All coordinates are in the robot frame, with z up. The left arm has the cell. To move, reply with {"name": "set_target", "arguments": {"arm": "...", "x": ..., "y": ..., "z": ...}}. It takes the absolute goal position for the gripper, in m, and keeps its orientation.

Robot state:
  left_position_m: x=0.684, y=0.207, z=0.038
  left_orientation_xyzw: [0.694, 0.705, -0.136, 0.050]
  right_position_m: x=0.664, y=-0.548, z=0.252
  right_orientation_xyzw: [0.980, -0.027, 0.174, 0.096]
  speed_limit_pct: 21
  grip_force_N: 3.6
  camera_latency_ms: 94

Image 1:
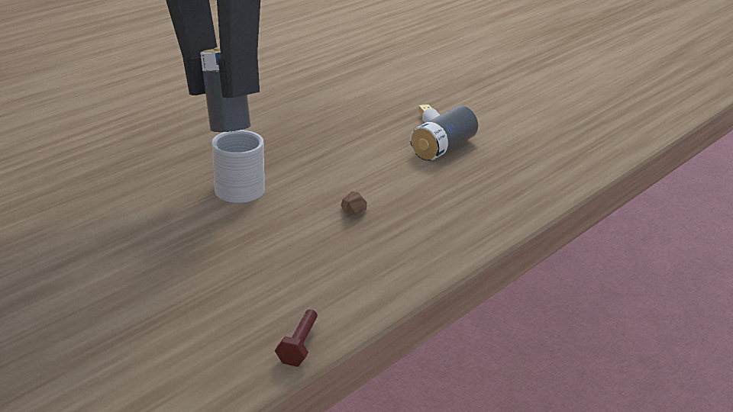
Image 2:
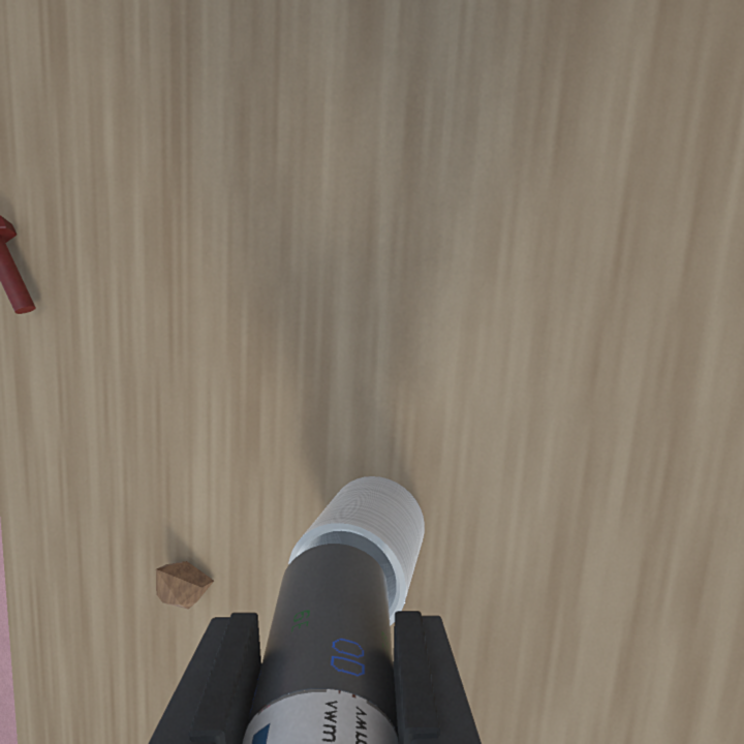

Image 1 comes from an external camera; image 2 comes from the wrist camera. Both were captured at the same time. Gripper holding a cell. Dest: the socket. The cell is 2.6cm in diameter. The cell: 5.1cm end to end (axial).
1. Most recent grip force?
3.6 N
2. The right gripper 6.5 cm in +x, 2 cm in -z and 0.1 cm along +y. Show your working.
Now at x=0.664, y=-0.548, z=0.252
Move by x=0.065, y=0.001, z=-0.020
x: 0.664 + 0.065 = 0.729
y: -0.548 + 0.001 = -0.547
z: 0.252 - 0.020 = 0.232
Answer: {"name": "set_target", "arguments": {"arm": "right", "x": 0.729, "y": -0.547, "z": 0.232}}
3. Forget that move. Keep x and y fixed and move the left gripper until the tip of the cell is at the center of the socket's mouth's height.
{"name": "set_target", "arguments": {"arm": "left", "x": 0.684, "y": 0.207, "z": 0.027}}
